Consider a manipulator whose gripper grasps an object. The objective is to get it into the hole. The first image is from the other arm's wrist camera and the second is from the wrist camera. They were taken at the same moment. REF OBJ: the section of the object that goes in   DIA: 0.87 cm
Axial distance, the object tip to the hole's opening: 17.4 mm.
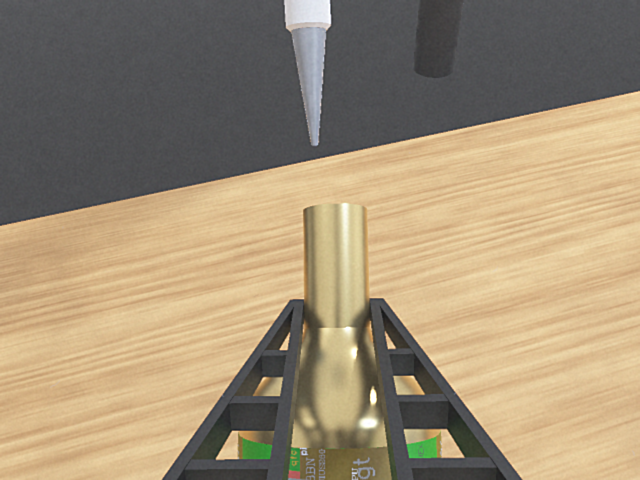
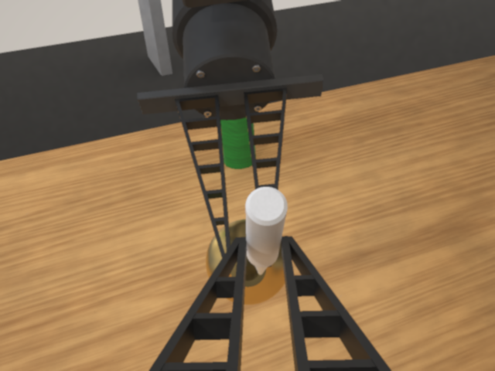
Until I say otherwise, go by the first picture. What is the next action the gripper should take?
Swing the object's back end 2° to the right and 19° further from the camera, pivoting on its tip. Move the object 5.0 mm to the right and 0.9 mm nearer to the camera. Then guide it straight in.
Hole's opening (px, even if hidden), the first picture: (335, 210)
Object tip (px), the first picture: (314, 145)
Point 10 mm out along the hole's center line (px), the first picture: (334, 171)
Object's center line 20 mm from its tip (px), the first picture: (310, 65)
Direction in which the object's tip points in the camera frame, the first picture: [0.05, 0.98, 0.17]
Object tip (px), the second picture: (260, 272)
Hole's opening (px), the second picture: (248, 268)
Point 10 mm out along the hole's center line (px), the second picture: (248, 270)
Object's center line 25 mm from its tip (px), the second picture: (262, 255)
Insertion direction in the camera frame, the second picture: [0.00, 0.10, 0.99]
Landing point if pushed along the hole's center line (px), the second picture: (259, 269)
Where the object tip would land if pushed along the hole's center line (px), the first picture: (315, 211)
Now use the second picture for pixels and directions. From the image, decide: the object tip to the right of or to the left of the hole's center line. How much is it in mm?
Right, 5.0 mm
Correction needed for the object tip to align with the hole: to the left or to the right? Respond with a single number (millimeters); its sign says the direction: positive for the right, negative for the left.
-5.0
